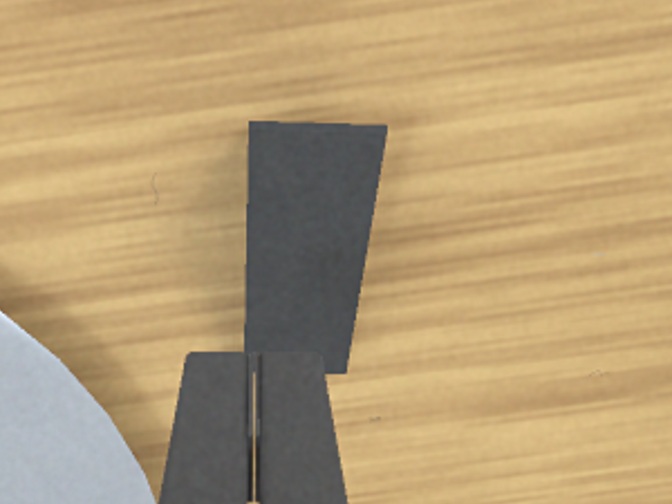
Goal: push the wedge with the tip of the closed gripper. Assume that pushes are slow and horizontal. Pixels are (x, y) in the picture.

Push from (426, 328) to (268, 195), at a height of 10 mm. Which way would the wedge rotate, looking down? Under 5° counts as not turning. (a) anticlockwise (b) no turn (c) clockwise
c
